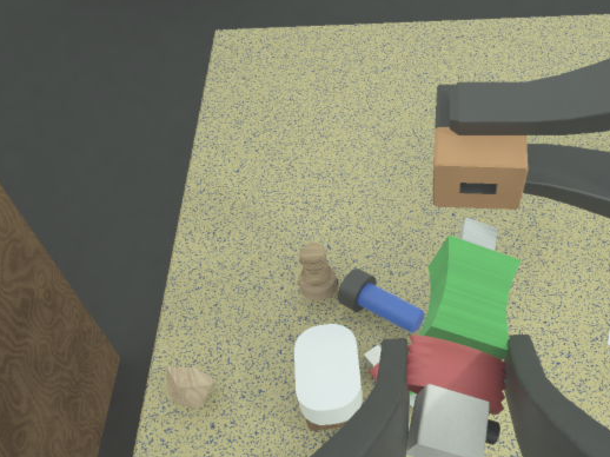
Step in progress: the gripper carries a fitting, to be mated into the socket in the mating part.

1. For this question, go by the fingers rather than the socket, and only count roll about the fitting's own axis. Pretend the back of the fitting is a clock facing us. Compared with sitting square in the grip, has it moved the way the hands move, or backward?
It has moved the way the hands move, 20°.
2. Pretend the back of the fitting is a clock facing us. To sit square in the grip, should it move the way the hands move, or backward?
It should move backward, 20°.
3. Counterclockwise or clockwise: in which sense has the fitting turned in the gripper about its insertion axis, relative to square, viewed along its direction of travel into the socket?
Clockwise
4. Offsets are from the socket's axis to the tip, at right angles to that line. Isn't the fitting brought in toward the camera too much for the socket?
Yes
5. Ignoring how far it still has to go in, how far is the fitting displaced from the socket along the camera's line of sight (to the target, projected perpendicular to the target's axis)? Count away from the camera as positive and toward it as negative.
-1 mm
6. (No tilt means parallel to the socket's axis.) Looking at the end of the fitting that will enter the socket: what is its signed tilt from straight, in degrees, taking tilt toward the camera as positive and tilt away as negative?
-5°
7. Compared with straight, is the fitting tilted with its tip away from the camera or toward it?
It's tilted with its tip away from the camera.
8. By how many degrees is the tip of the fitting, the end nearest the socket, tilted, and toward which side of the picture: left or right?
7° to the right
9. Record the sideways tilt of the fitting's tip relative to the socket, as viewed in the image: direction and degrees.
Right, 7°
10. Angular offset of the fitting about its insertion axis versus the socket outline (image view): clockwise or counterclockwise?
clockwise
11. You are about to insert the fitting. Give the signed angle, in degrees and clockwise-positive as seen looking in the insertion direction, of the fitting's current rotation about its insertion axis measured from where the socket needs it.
+18°
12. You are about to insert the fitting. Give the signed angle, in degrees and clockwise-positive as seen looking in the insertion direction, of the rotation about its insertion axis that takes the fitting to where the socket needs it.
-18°
